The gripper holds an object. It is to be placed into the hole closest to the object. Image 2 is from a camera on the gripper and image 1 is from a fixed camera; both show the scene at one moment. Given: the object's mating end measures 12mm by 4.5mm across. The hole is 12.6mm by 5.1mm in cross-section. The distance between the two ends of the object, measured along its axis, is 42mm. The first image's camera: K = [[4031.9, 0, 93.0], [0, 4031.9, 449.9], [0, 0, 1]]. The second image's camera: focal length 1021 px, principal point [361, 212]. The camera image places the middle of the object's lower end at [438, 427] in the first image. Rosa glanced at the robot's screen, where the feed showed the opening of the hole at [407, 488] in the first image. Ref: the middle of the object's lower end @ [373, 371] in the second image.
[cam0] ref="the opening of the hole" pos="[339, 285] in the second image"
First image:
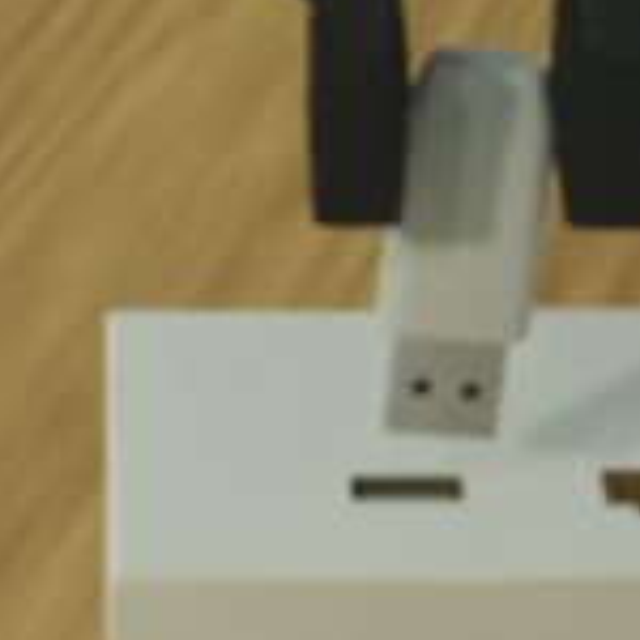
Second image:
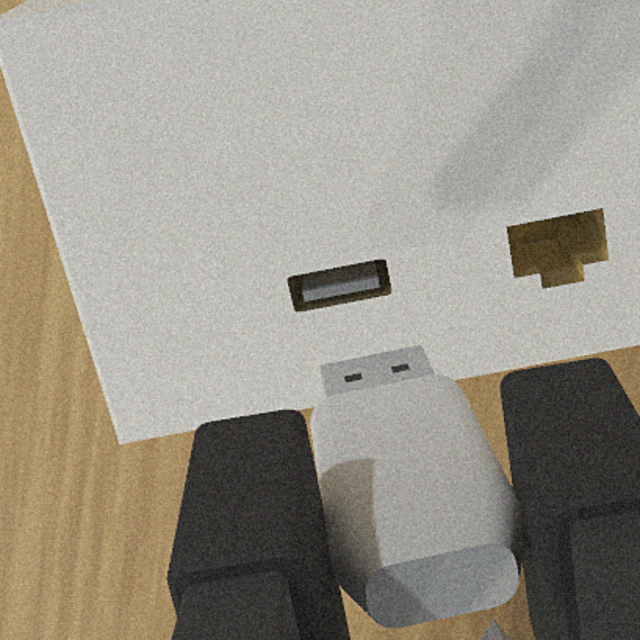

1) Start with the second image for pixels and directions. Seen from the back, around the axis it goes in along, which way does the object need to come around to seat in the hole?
Counterclockwise
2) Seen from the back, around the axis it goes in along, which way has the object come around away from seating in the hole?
Clockwise
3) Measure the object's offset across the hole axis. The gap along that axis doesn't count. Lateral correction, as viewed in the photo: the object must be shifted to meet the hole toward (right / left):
Left
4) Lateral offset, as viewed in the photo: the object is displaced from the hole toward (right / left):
Right
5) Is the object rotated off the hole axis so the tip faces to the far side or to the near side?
Far side
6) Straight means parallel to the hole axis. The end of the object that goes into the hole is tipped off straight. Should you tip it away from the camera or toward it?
toward
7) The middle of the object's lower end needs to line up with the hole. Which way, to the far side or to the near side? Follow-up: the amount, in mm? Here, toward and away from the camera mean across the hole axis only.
Near side, 6.0 mm
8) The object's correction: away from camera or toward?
Toward the camera.
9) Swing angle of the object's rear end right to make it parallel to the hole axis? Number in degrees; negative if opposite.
-4
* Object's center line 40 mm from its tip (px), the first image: [484, 80]
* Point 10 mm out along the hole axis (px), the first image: [410, 411]
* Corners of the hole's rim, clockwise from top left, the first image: [348, 476], [462, 475], [466, 500], [351, 501]
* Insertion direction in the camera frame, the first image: [0.00, 0.85, 0.53]
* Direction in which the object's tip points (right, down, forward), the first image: [-0.08, 0.89, 0.45]
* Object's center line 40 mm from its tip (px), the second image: [437, 568]
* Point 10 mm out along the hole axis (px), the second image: [342, 320]
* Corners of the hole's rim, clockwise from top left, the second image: [286, 277], [385, 257], [392, 294], [294, 313]
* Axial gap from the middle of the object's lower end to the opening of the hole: 11.8 mm
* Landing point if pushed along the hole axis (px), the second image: [368, 326]
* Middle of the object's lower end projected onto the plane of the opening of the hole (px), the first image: [433, 519]
